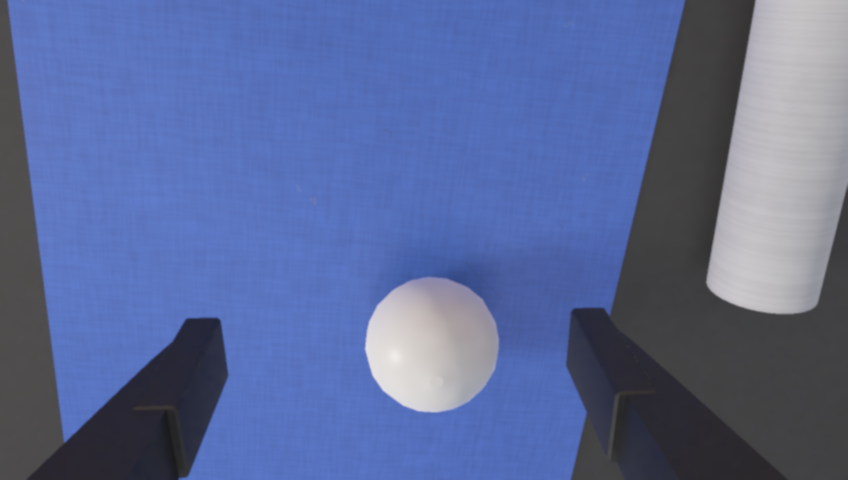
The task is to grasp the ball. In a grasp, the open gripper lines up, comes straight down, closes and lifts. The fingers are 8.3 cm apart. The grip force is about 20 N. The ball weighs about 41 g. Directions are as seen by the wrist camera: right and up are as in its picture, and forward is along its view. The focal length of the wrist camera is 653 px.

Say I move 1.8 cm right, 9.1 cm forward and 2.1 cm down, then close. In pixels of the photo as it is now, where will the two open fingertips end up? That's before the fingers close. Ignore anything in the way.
(346, 363) and (563, 357)

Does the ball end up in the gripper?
Yes

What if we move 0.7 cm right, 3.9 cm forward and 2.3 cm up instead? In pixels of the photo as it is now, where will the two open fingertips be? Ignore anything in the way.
(287, 251) and (562, 245)

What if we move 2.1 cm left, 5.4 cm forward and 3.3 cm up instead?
(210, 218) and (466, 213)

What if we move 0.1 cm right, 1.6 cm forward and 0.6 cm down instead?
(247, 359) and (557, 350)
